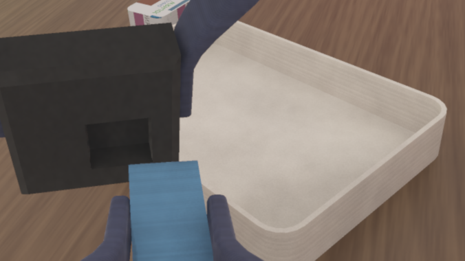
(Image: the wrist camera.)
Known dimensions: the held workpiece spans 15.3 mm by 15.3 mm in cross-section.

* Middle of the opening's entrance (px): [120, 144]
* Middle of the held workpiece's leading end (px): [163, 181]
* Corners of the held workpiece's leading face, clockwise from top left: [130, 164], [195, 160], [192, 197], [133, 202]
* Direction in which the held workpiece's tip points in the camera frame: [-0.08, -0.69, 0.72]
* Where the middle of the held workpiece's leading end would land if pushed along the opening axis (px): [154, 134]
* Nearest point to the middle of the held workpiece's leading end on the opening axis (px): [126, 192]
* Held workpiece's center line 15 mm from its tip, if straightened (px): [173, 237]
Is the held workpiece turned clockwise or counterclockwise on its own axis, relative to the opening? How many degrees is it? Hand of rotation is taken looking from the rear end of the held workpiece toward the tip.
0°
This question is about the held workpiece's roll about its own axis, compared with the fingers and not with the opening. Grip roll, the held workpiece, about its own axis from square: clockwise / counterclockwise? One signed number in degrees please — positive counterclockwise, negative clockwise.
0
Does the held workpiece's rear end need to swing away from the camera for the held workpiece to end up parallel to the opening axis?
No
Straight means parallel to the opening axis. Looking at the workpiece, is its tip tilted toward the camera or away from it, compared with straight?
toward
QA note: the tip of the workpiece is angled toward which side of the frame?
Right
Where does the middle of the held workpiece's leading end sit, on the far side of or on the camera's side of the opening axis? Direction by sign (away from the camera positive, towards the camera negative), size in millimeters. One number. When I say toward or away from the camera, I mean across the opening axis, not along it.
-1.4
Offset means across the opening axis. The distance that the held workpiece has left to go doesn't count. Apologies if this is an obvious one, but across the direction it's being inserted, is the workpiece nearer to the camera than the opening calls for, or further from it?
nearer
